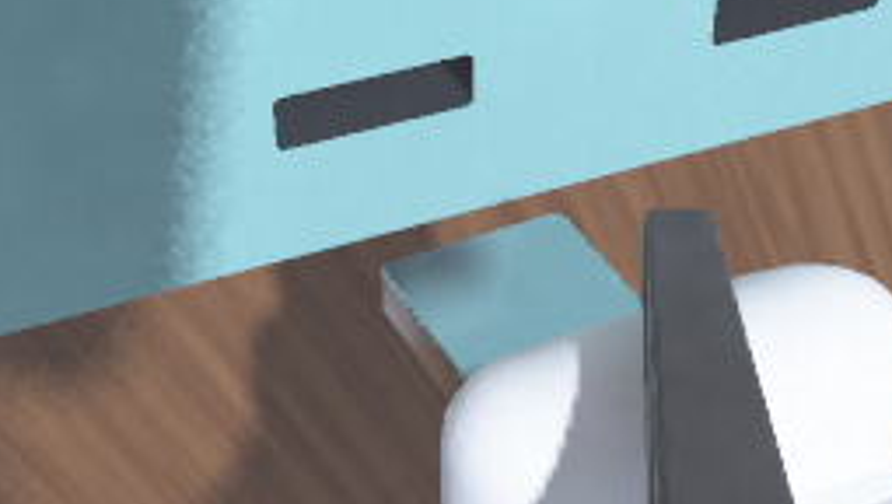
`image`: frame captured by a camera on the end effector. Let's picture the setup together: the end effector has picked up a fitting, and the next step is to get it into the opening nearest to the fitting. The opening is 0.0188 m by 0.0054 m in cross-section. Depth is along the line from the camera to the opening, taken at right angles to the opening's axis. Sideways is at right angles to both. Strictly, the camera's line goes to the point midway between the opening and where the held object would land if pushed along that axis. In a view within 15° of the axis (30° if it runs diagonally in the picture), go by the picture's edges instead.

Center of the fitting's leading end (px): (471, 258)
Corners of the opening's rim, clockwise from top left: (272, 99), (473, 52), (474, 104), (276, 152)
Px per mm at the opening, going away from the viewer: 9.1
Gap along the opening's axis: 11.2 mm
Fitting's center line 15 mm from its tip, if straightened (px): (544, 358)
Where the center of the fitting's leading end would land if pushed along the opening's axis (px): (422, 190)
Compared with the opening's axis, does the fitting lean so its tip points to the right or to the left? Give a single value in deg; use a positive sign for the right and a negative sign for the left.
-2.3
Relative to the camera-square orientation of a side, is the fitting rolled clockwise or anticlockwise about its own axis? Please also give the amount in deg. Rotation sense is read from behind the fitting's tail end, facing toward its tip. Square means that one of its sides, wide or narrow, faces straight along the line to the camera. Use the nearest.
30.1° clockwise
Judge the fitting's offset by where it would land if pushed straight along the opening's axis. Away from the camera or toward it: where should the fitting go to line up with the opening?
Toward it
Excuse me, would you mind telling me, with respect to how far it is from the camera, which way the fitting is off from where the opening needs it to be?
Too far from the camera
